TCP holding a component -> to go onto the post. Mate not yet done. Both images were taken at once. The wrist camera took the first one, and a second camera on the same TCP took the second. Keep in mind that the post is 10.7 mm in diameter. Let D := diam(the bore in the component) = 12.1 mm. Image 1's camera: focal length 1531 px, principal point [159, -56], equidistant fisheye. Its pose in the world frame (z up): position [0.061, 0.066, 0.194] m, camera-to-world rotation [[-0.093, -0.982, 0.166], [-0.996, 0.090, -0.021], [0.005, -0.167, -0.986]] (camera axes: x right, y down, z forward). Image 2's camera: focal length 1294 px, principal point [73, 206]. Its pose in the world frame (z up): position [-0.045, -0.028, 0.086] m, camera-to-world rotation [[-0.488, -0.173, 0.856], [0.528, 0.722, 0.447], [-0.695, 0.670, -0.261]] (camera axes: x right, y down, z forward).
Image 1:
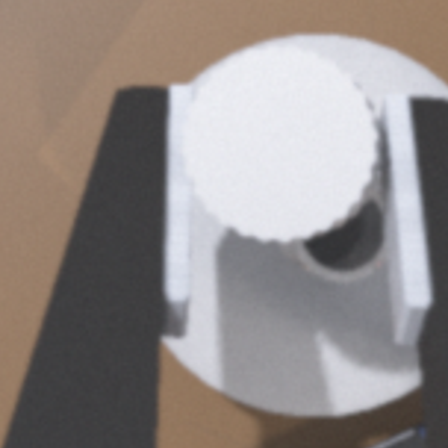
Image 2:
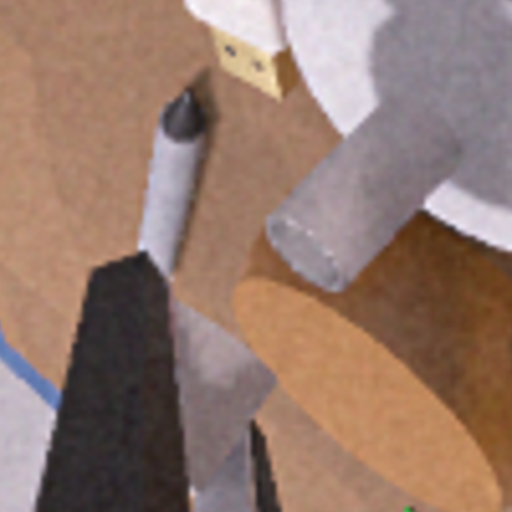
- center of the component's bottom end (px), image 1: [295, 149]
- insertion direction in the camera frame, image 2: [0.69, -0.67, 0.26]
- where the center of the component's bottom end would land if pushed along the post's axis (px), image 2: [275, 271]
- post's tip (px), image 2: [303, 254]
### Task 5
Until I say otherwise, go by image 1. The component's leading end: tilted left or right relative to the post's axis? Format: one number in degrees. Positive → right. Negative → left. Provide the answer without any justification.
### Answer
11
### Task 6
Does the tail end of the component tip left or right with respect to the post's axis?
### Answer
left
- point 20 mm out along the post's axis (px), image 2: [171, 393]
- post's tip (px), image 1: [343, 229]
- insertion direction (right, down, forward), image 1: [-0.01, 0.17, 0.99]
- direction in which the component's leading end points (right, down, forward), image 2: [0.59, -0.79, 0.15]
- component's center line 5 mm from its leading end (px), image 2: [186, 373]
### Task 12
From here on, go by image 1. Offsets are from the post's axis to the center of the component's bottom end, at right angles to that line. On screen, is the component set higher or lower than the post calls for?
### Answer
higher
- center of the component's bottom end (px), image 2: [213, 336]
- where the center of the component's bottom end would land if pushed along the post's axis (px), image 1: [286, 152]
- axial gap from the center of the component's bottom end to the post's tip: 10.2 mm
